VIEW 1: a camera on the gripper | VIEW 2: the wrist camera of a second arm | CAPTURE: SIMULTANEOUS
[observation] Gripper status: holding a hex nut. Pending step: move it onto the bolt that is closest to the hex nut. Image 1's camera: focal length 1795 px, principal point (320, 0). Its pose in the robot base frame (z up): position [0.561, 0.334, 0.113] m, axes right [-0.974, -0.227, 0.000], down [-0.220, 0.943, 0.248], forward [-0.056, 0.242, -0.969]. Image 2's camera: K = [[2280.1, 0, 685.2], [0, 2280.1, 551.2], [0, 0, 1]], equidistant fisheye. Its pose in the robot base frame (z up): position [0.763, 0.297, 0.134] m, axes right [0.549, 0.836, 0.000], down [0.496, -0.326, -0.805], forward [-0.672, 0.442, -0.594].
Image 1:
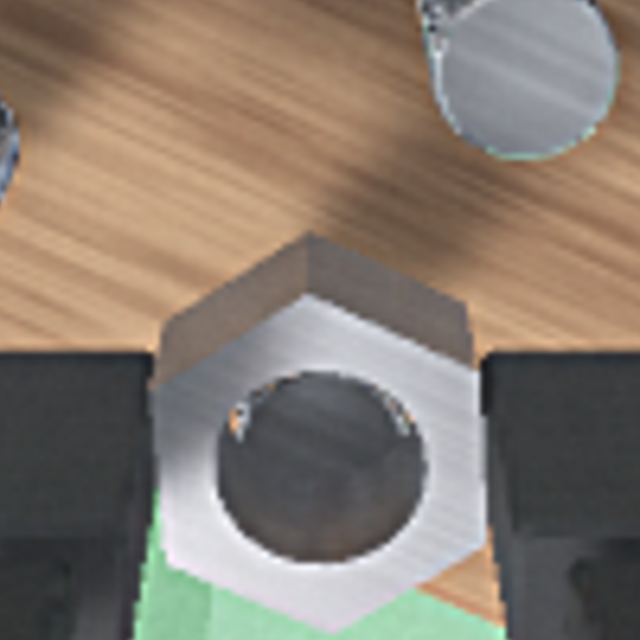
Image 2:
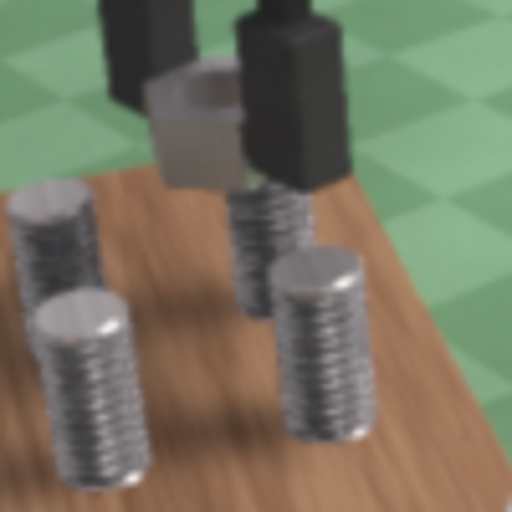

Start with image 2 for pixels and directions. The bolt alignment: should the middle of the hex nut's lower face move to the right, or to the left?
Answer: right
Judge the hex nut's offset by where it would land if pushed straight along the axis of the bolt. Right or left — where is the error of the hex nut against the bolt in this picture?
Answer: Left
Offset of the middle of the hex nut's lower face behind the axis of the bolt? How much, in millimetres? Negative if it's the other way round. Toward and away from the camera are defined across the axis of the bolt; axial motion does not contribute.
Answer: -3
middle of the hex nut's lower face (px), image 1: (320, 389)
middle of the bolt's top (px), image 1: (322, 452)
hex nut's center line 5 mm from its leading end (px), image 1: (320, 434)
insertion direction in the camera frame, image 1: [0.00, -0.25, 0.97]
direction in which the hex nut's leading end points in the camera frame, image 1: [0.00, -0.25, 0.97]
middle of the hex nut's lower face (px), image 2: (230, 158)
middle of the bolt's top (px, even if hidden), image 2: (264, 157)
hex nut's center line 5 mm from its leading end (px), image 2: (225, 117)
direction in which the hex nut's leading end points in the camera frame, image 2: [0.00, 0.80, 0.59]
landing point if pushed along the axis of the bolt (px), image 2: (231, 171)
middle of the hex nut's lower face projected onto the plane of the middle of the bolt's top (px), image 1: (320, 376)
